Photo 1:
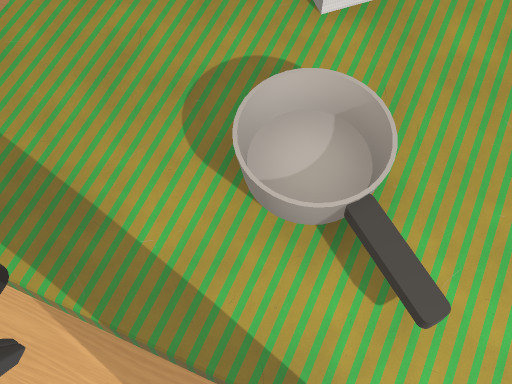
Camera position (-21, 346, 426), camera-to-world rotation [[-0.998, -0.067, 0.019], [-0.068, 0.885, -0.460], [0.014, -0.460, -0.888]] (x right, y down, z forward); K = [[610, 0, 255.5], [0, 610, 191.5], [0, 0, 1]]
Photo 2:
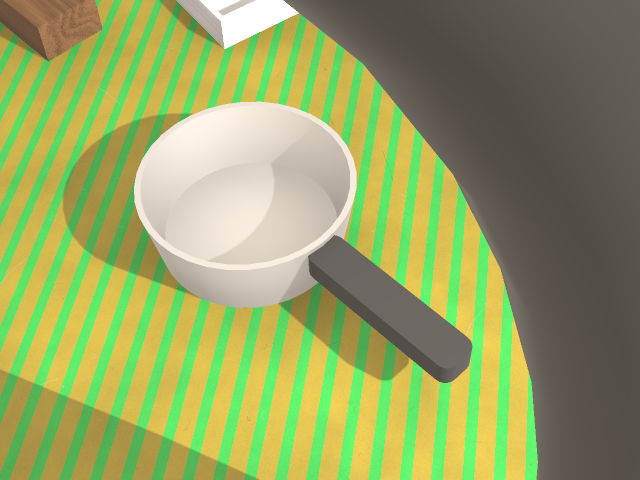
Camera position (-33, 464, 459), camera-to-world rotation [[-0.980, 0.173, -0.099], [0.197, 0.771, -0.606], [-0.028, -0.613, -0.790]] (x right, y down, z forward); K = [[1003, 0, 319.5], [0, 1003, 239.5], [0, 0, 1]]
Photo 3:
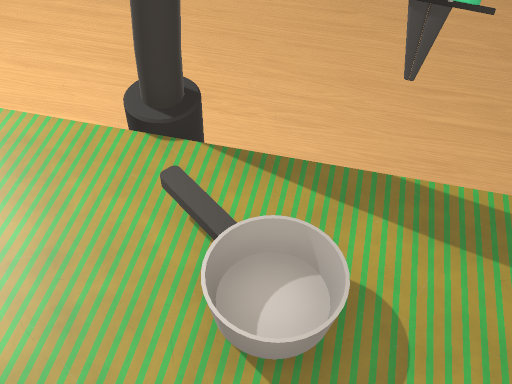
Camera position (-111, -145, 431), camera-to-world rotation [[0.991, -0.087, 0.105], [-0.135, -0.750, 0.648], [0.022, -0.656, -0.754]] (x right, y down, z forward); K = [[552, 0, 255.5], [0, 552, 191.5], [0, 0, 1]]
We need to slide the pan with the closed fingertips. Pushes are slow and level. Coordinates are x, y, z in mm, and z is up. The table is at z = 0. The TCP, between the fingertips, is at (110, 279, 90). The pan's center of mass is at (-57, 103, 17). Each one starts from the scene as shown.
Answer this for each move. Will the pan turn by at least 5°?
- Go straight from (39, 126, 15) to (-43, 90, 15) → Yes.
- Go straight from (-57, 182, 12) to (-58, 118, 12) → No.
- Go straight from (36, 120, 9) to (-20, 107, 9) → No.
